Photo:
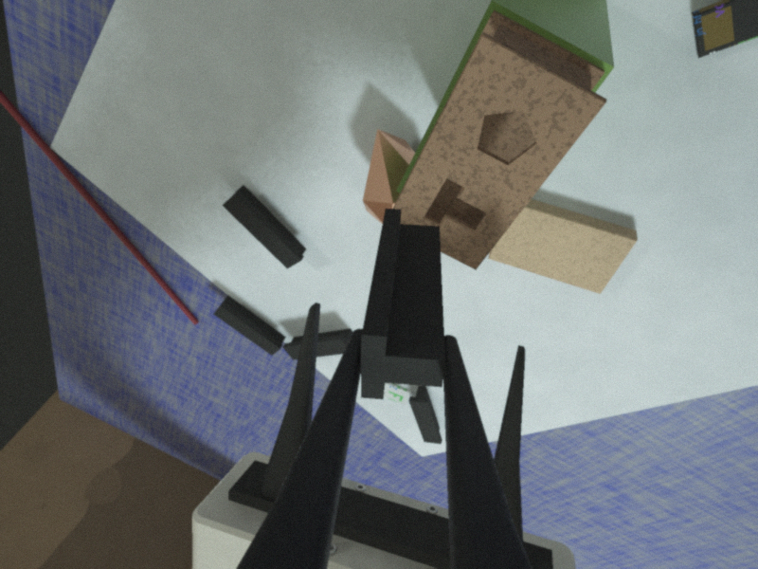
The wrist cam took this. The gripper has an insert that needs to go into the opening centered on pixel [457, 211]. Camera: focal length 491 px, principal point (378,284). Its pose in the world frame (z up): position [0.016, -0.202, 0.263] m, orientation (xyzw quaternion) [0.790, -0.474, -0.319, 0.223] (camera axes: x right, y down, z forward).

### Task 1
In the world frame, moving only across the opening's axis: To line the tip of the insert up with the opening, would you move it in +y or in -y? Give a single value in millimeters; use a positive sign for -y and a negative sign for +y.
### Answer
12.3
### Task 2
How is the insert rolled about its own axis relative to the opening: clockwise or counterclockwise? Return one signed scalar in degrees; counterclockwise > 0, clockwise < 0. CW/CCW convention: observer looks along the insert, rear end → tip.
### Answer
22
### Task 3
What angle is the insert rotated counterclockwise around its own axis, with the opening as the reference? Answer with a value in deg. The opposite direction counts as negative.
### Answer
22
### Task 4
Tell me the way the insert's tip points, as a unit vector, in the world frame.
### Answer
[-0.26, 0.12, -0.96]
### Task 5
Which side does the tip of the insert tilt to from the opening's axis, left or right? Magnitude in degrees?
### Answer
9° left
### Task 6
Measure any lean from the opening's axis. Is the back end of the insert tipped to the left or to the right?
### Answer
right
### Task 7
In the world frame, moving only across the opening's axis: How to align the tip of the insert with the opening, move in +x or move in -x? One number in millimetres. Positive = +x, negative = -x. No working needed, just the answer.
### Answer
-0.9
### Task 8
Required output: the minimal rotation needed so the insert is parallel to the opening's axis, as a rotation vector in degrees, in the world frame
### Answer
[-7, -15, 0]
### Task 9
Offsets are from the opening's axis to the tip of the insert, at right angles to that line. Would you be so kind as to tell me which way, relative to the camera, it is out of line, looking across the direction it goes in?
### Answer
Toward the camera
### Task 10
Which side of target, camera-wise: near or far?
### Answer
Near.
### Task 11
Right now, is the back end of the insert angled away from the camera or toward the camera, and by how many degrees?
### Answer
Toward the camera, 14 degrees
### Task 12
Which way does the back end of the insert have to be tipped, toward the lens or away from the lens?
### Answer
Away from the lens
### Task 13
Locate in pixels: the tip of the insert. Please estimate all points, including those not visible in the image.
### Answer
(411,235)
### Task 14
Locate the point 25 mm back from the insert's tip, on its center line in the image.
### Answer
(408,274)
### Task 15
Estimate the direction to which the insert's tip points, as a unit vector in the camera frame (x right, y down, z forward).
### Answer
[0.09, -0.52, 0.85]
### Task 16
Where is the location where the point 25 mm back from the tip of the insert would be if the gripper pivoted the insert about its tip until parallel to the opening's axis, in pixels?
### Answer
(389,285)
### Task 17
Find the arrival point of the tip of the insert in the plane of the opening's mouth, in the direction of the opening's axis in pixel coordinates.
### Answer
(428,193)
